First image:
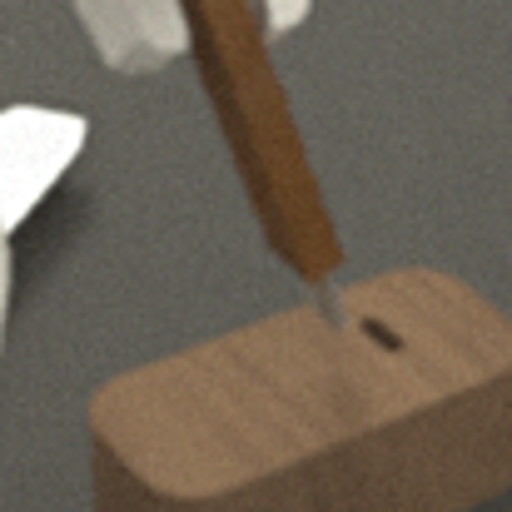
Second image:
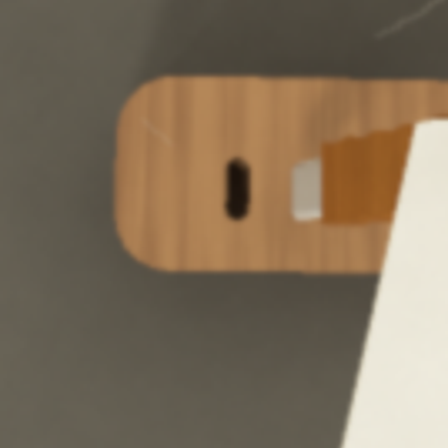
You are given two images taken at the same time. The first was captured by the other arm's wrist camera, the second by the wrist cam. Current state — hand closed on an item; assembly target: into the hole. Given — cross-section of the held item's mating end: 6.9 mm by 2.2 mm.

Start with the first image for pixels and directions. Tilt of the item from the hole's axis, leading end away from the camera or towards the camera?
away
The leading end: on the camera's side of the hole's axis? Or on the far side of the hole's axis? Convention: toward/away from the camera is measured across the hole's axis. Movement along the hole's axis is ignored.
camera's side
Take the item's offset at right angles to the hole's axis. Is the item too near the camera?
Yes
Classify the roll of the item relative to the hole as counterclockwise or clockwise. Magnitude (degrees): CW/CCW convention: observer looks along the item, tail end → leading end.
0°
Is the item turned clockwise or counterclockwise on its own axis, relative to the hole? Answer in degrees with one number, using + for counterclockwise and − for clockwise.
0
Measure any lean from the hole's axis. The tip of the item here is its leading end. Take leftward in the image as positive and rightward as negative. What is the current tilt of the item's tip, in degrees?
-15°
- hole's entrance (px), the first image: (380, 334)
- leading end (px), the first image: (330, 315)
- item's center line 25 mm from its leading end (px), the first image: (275, 171)
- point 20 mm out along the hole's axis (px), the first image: (385, 196)
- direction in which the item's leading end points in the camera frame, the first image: [0.26, 0.72, 0.64]
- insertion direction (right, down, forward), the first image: [0.00, 0.88, 0.48]
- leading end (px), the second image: (299, 191)
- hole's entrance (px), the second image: (237, 189)
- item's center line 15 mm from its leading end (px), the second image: (356, 181)
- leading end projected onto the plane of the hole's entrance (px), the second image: (295, 193)
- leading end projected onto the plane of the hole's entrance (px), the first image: (329, 352)
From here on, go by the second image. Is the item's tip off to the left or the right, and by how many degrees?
The left, 20°
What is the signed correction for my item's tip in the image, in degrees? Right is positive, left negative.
20°
